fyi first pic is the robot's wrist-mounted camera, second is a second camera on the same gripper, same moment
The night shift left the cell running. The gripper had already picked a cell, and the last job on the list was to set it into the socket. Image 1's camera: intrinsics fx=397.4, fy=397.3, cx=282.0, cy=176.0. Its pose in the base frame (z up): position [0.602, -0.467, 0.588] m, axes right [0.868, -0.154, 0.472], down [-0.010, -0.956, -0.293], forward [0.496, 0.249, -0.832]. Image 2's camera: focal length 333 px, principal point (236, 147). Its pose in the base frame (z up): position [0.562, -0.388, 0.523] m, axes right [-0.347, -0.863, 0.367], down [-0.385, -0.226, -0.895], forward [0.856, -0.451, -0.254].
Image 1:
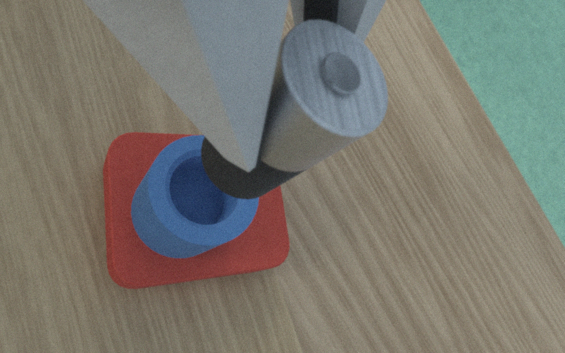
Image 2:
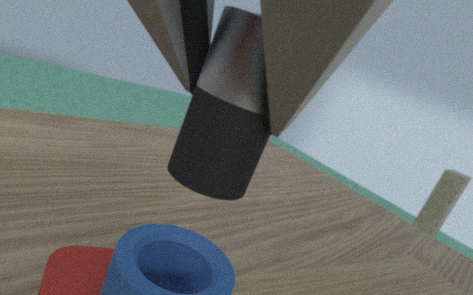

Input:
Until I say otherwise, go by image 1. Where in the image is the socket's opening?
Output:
(207, 188)
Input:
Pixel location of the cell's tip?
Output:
(242, 158)
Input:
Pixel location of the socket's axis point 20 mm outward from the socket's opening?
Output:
(226, 171)
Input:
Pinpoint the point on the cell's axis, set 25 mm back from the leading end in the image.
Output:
(280, 125)
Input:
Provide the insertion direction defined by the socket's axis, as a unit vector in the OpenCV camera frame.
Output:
[-0.47, 0.29, 0.83]
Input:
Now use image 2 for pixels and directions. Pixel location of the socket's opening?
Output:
(178, 260)
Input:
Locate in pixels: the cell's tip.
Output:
(206, 179)
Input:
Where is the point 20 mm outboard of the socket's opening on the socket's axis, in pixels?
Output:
(197, 210)
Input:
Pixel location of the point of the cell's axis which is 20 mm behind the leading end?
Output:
(229, 121)
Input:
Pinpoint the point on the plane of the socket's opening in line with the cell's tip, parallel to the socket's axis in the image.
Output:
(175, 258)
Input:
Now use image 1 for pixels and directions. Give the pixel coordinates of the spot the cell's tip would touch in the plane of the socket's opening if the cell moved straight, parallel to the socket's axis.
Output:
(209, 186)
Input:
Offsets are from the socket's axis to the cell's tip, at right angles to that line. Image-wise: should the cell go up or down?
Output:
Down
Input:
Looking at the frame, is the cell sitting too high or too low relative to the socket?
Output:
Too high
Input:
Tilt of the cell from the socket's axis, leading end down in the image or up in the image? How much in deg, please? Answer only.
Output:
0 degrees
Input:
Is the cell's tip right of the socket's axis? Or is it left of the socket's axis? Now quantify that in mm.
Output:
0.8 mm right
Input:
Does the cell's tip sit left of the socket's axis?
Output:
no
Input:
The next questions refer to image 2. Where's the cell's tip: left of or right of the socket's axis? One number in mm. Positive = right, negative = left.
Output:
-1.1
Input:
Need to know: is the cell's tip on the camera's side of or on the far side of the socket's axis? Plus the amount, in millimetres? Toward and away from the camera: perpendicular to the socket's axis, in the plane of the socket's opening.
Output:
0.5 mm to the far side
